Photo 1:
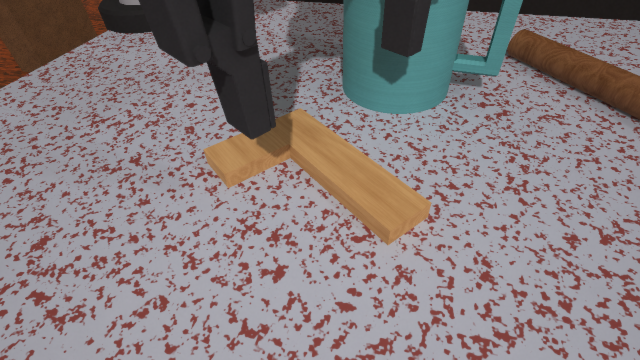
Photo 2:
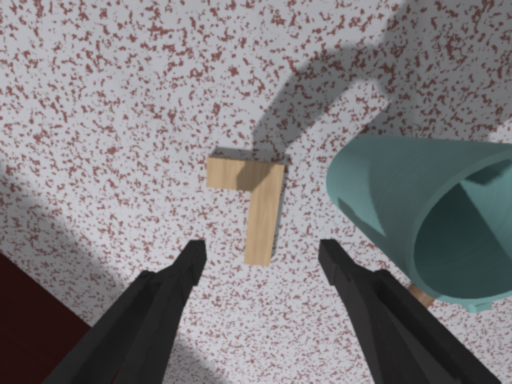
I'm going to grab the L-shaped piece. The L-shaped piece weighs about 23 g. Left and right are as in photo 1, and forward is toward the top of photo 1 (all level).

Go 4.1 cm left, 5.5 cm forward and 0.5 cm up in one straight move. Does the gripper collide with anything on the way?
Yes.
